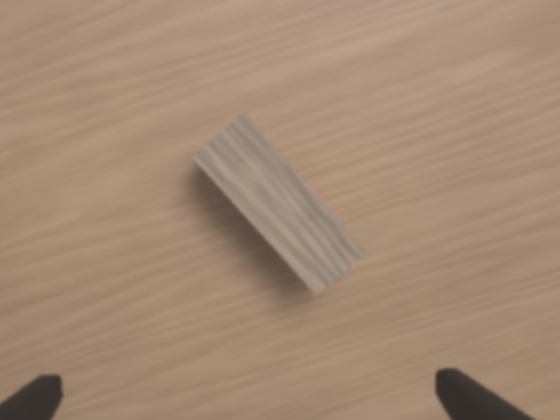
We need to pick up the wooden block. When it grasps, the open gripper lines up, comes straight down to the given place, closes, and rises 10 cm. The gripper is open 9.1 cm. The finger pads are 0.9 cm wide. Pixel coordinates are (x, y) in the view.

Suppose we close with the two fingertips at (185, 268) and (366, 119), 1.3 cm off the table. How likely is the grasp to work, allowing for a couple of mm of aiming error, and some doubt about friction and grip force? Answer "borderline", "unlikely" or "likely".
likely
